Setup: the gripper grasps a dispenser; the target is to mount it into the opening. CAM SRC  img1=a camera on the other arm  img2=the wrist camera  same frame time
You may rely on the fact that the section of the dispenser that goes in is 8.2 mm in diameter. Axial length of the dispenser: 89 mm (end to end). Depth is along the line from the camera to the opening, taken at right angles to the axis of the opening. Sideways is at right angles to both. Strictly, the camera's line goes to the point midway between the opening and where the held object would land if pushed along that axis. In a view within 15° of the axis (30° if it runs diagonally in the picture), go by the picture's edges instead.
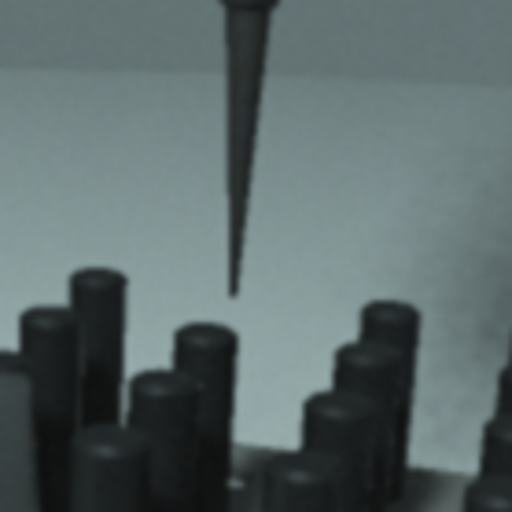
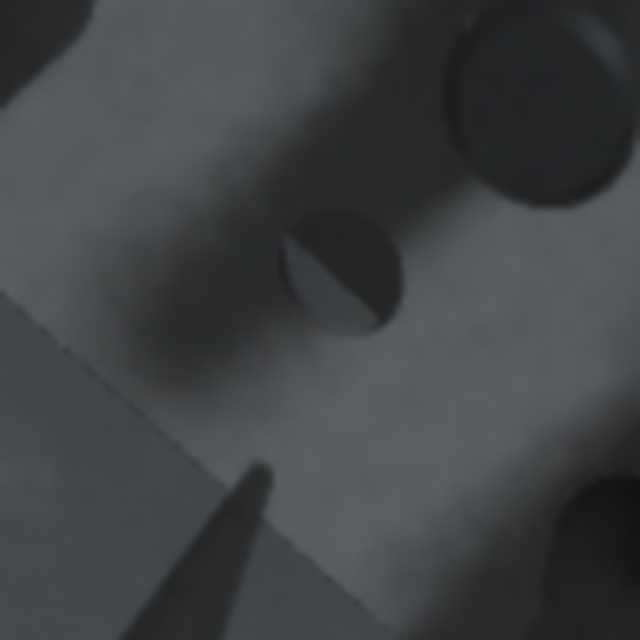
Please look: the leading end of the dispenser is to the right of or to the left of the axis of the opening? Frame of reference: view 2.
right
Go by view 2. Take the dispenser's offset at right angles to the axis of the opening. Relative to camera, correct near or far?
Near
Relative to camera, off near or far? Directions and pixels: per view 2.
Far
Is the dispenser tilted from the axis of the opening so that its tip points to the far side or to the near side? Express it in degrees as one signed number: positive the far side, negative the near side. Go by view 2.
-2
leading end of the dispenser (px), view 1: (233, 297)
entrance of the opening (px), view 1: (231, 476)
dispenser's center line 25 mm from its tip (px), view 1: (240, 162)
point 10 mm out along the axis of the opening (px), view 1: (234, 426)
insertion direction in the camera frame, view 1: [-0.06, 0.92, 0.39]
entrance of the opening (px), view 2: (342, 274)
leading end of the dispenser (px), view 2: (261, 474)
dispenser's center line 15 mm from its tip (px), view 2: (209, 575)
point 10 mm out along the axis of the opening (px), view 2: (317, 316)
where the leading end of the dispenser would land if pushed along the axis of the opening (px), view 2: (352, 305)
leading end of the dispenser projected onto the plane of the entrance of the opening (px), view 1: (223, 473)
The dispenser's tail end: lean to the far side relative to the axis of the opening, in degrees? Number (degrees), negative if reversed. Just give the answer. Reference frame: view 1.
2
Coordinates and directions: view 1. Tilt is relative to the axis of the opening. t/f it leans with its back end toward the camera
false
